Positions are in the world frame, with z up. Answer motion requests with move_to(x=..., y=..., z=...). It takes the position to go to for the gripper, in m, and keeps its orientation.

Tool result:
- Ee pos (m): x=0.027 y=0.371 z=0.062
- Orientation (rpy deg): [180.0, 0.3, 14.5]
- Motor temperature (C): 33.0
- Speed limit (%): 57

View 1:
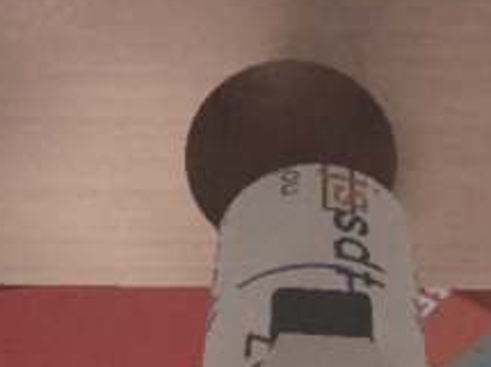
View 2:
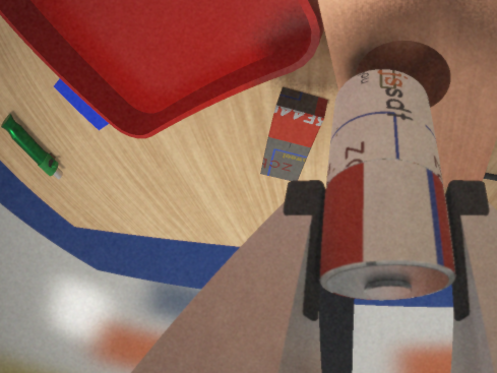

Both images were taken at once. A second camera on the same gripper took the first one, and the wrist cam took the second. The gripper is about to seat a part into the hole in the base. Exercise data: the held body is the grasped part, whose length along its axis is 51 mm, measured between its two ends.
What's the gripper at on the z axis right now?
0.062
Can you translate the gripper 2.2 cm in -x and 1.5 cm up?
move_to(x=0.005, y=0.371, z=0.077)
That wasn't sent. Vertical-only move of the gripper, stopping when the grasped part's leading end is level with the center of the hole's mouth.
move_to(x=0.027, y=0.371, z=0.054)
